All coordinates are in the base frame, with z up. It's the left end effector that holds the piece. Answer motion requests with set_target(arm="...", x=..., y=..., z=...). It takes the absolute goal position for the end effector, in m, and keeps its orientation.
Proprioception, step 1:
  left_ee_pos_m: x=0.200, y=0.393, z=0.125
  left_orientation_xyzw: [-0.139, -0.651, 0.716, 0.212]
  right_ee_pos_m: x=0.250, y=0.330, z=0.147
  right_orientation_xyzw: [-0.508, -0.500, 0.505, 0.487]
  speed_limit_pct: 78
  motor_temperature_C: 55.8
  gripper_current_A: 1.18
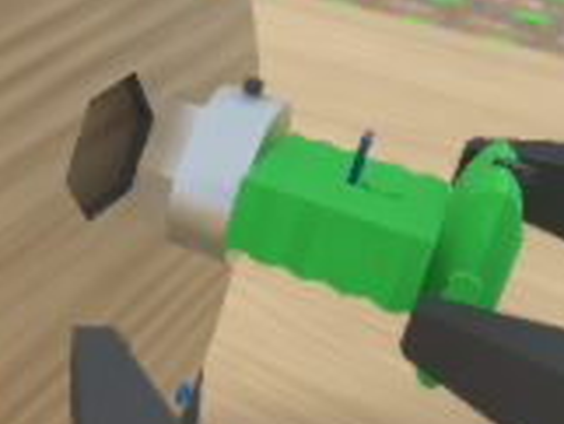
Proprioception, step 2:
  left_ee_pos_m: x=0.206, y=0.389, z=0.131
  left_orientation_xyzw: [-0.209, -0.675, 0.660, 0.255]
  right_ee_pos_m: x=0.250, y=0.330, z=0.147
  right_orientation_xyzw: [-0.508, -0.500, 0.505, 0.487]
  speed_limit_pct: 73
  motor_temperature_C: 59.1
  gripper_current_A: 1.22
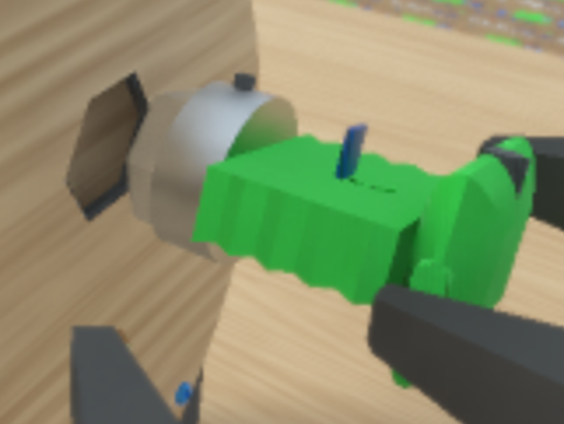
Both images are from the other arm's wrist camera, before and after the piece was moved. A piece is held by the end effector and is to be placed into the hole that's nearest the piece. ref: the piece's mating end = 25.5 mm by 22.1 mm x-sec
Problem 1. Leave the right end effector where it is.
set_target(arm="right", x=0.250, y=0.330, z=0.147)
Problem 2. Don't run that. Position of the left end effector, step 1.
x=0.200, y=0.393, z=0.125
